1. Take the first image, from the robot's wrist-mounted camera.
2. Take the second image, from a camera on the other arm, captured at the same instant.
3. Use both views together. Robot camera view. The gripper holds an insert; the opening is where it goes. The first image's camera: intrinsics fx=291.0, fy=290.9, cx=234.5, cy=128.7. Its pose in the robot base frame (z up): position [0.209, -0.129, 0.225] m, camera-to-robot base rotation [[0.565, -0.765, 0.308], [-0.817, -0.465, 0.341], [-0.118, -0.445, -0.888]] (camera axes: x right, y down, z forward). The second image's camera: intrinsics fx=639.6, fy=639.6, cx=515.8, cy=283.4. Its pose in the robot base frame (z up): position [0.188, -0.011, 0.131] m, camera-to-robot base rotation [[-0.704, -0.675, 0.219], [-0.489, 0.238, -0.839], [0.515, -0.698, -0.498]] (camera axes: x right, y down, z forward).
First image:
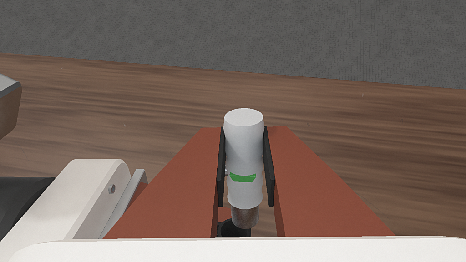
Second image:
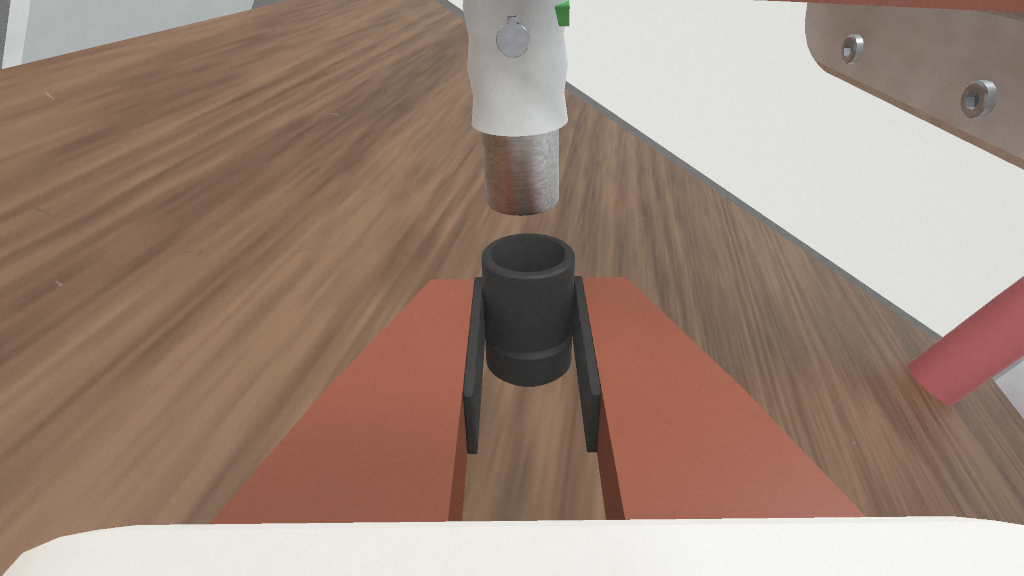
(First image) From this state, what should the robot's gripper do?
Shift the insert 5 mm left. Then guide it straight in.
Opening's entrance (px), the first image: (234, 230)
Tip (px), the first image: (245, 218)
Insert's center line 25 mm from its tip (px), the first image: (244, 176)
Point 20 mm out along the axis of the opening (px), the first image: (232, 199)
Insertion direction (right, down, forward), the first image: [0.02, 0.85, 0.53]
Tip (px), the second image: (522, 200)
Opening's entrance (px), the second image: (528, 253)
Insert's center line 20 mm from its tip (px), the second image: (518, 81)
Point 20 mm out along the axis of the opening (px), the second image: (527, 138)
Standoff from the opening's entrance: 7 mm
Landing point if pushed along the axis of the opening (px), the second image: (523, 239)
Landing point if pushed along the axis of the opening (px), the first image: (245, 229)
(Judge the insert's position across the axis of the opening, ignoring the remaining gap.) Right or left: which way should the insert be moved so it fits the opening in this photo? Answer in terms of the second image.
right
